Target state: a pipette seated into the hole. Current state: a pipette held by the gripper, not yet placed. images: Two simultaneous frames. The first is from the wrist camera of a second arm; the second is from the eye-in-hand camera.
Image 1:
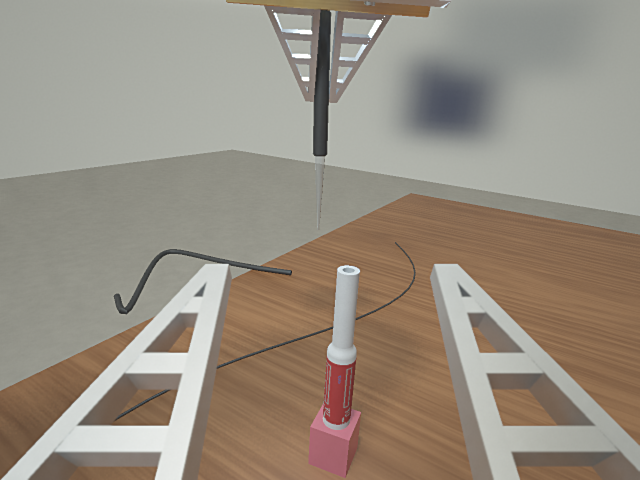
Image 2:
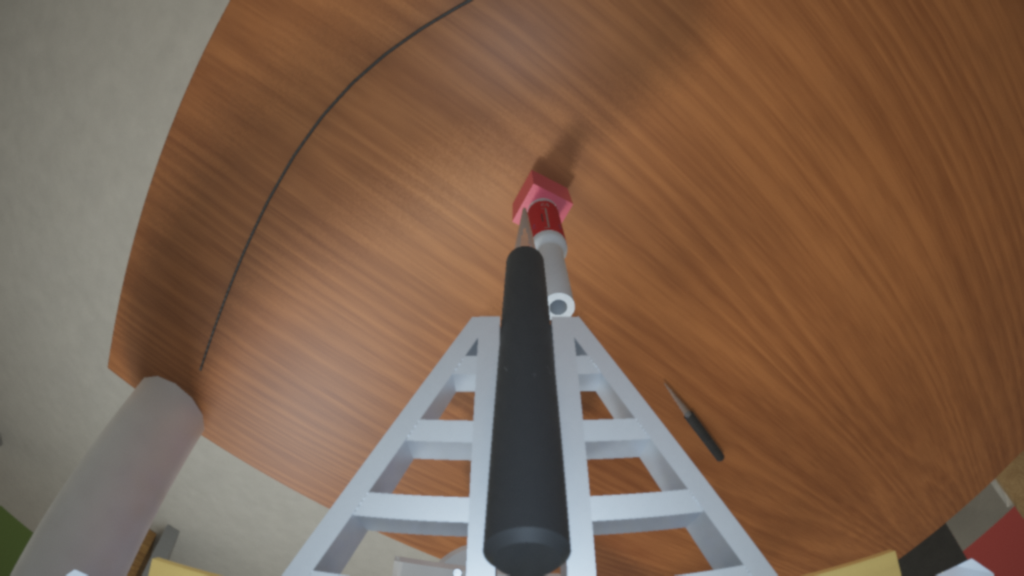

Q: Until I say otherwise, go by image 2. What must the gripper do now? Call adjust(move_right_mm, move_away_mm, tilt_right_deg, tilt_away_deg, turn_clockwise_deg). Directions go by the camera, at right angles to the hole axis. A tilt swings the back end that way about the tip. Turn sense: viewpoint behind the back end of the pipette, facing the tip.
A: adjust(6.8, 40.9, 1, 4, 0)
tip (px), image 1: [318, 229]
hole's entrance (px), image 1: [348, 270]
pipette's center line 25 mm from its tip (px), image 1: [319, 188]
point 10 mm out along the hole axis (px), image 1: [350, 252]
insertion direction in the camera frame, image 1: [-0.05, 0.94, 0.35]
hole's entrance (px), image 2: [558, 307]
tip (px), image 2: [524, 209]
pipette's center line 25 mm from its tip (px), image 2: [524, 235]
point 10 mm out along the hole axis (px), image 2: [560, 322]
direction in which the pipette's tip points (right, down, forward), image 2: [0.02, -0.42, 0.91]
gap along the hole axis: 0.84 cm
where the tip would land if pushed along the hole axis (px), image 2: [523, 200]
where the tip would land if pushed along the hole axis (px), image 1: [317, 242]
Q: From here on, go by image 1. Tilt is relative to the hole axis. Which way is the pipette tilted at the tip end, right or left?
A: Right
